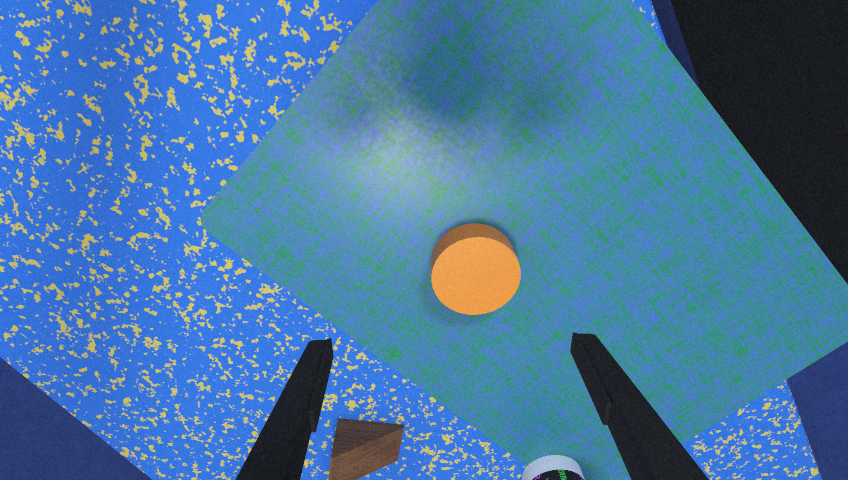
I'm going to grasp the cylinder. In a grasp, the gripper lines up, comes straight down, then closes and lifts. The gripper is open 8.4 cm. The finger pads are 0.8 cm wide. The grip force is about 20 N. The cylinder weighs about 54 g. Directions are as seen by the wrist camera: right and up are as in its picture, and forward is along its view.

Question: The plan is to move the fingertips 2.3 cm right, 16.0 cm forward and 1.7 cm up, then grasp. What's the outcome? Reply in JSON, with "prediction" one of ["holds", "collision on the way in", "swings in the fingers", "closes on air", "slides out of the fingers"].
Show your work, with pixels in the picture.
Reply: Open fingertips: [410, 271] and [533, 268]
Their height above the table: 1.2 cm
Way in: clear.
The fingers overlap it by 1.0 cm from their tips.
Width at the pads: 5.8 cm
Once gripped, the pads press on it head-on.
Weight: about 54 g
Center of mass: [474, 269], 0.1 cm horizontally from the middle of where it's gripped
The pads can hold that.
Answer: {"prediction": "holds"}

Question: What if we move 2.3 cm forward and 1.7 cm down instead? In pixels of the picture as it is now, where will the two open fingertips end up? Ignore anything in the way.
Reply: [343, 377] and [553, 371]
